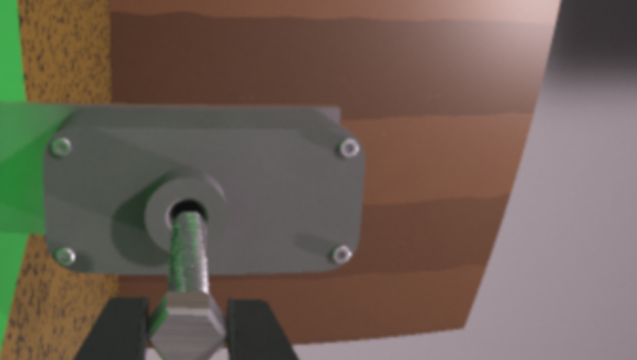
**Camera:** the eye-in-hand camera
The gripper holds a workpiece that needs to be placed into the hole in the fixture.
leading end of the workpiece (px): (188, 226)
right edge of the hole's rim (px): (205, 215)
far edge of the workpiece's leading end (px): (190, 240)
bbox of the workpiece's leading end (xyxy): [172, 211, 205, 240]
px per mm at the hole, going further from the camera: 3.6
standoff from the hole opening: 18 mm
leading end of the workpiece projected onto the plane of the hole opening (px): (186, 201)
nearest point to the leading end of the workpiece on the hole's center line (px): (189, 243)

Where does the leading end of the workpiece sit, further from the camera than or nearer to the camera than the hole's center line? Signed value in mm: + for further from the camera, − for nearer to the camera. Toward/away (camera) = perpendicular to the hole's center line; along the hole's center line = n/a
-4

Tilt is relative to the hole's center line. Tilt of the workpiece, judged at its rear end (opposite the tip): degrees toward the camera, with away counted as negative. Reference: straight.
-6°

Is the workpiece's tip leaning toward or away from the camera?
It's leaning toward the camera.

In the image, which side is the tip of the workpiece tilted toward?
Right
